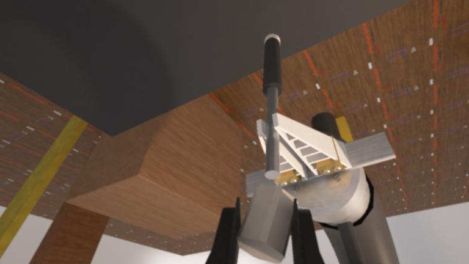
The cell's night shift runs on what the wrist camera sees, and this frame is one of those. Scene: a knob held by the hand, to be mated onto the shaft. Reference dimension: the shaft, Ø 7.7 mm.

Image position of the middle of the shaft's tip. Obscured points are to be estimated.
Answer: (272, 175)

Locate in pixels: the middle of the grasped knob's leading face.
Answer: (275, 197)

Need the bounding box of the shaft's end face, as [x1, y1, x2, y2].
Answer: [264, 170, 280, 179]

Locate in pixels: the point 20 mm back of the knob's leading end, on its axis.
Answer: (261, 243)

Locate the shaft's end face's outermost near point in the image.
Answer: (272, 170)

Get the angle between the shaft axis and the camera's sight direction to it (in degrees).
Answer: 56 deg

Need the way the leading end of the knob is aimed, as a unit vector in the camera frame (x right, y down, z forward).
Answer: [0.32, -0.63, 0.71]

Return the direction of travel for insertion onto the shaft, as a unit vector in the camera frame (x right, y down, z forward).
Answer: [0.02, -0.65, 0.76]

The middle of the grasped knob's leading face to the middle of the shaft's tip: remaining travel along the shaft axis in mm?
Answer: 11.9 mm

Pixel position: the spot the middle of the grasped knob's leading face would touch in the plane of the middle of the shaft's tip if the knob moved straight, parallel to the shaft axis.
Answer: (275, 175)

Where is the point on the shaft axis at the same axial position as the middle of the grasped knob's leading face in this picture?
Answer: (272, 197)

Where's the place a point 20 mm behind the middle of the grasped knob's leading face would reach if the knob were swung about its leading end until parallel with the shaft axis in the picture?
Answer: (276, 246)

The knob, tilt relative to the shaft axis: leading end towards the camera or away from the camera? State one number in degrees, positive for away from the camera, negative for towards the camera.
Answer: 0

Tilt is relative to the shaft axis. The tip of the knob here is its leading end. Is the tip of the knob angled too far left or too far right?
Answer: Too far right

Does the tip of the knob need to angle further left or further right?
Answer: Further left
